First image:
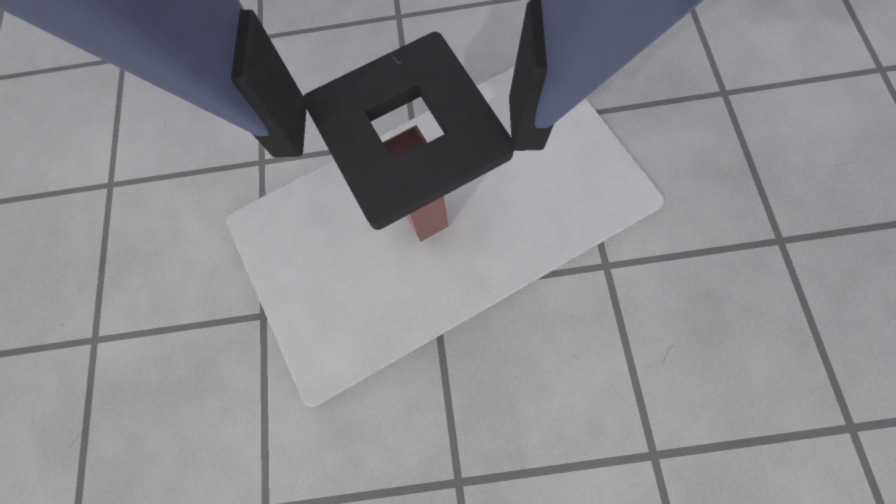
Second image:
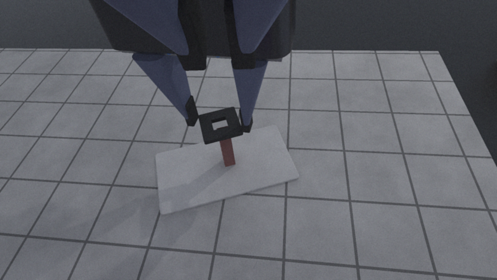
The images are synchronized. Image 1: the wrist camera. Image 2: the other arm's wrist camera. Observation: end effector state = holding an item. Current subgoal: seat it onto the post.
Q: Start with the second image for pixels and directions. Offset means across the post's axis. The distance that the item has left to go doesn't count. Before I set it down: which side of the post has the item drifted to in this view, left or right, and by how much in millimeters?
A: Left, 1.7 millimeters
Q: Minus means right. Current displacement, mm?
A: 1.7 mm
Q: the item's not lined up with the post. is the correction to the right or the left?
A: to the right
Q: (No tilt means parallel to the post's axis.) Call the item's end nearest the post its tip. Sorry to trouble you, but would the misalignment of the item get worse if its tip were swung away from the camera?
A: No
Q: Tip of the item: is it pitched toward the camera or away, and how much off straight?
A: Toward, 1.9°
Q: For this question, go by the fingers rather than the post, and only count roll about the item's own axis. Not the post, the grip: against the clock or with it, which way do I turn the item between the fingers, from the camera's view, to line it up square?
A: with
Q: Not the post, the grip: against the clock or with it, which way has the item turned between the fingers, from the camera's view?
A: against
